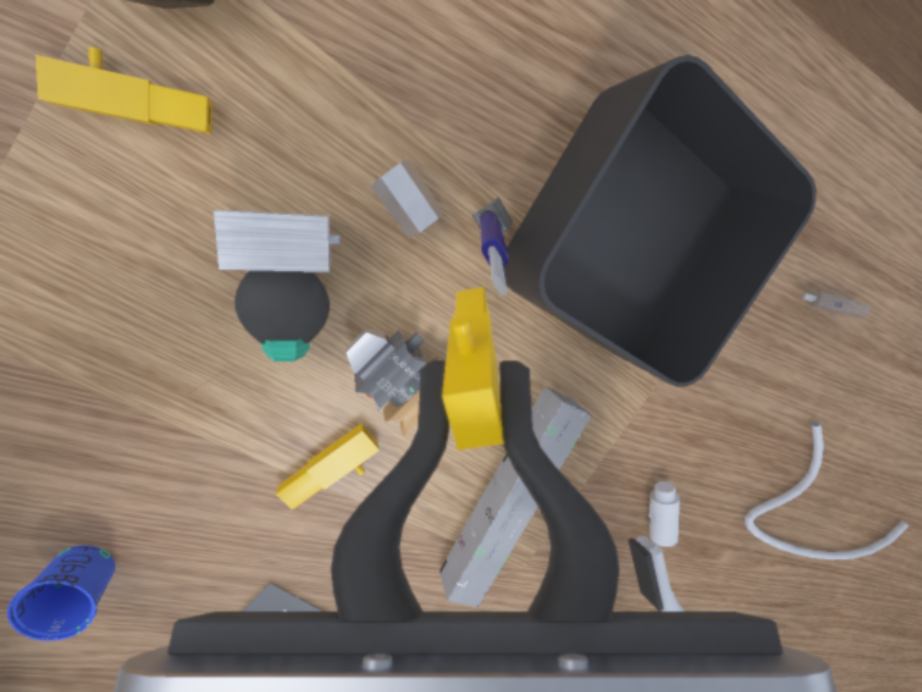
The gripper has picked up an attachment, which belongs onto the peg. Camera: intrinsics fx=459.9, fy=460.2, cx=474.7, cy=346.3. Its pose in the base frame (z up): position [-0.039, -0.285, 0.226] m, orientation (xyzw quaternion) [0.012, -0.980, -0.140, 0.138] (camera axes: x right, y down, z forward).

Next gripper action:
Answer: Swing the attachment's tail end 3° toward the camera, pivoting on its leading end. Roll it 21° counterclockwise, as seen from its tail end. Move the attachment 9 mm right and 5 mm toward the camera. Then push it straight on.
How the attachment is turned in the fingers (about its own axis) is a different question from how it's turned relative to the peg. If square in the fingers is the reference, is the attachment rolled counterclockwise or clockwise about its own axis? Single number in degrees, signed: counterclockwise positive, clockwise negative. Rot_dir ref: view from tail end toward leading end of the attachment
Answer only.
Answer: +11
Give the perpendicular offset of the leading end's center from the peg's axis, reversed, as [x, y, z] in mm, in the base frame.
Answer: [-7.9, -6.3, 3.3]
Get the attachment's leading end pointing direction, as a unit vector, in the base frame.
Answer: [-0.24, -0.24, -0.94]
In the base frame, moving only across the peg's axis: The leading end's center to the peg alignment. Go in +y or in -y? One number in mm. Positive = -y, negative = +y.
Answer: +6
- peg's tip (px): (499, 286)
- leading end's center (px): (474, 308)
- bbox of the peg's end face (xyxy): [492, 276, 507, 295]
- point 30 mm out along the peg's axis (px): (504, 320)
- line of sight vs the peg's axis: 19°
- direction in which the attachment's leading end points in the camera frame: [0.00, -0.50, 0.87]
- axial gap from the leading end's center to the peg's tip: 6 mm
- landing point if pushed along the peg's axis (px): (474, 301)
